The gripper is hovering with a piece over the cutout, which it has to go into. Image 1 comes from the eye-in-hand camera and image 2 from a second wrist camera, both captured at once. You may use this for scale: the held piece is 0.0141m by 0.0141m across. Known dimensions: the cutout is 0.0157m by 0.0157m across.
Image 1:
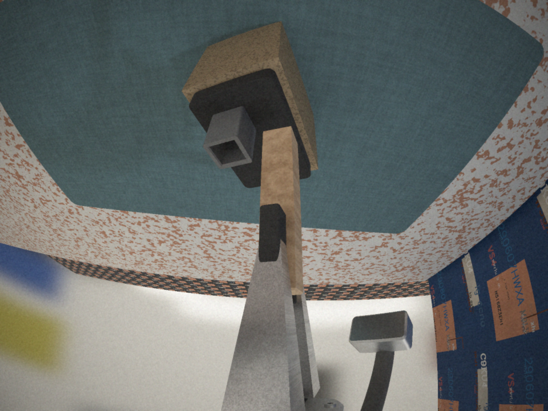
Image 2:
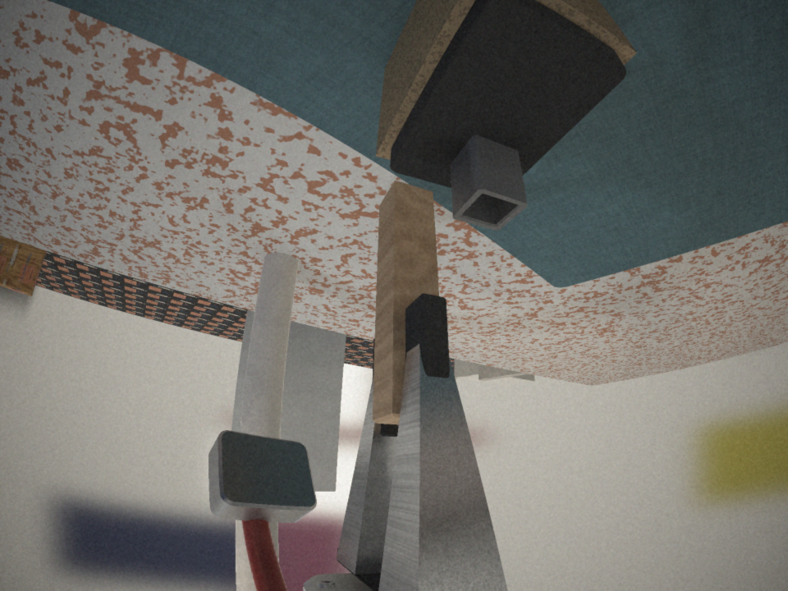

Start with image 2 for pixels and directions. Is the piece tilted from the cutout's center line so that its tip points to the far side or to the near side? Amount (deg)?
far side, 5°
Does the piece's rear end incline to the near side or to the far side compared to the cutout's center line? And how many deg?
near side, 5°
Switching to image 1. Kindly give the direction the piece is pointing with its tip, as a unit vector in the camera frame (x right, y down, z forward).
[0.01, -0.89, 0.45]
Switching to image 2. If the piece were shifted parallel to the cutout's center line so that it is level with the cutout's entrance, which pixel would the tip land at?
(405, 194)
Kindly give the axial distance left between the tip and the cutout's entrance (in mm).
0.9 mm
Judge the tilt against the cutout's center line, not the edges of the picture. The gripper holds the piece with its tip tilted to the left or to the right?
The tip is tilted to the left.
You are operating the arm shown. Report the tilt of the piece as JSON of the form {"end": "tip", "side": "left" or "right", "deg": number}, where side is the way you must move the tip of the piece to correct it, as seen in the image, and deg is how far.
{"end": "tip", "side": "right", "deg": 3}
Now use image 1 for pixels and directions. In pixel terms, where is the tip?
(280, 136)
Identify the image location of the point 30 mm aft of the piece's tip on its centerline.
(281, 187)
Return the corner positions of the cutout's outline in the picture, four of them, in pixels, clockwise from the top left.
(208, 147), (234, 140), (246, 159), (221, 165)
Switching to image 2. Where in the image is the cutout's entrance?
(489, 211)
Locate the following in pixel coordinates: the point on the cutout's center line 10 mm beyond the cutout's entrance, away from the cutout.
(491, 234)
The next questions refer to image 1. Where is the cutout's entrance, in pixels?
(227, 153)
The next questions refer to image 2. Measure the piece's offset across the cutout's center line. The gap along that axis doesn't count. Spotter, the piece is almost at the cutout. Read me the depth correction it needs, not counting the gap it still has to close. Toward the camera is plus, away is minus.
-11.8 mm
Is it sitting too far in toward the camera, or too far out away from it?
Too far in toward the camera
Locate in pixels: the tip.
(405, 196)
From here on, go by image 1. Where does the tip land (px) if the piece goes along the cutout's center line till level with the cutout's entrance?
(280, 135)
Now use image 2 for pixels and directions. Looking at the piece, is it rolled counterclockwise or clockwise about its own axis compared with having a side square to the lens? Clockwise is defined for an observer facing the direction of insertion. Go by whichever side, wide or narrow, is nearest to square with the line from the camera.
clockwise
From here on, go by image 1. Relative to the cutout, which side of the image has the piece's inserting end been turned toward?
Left
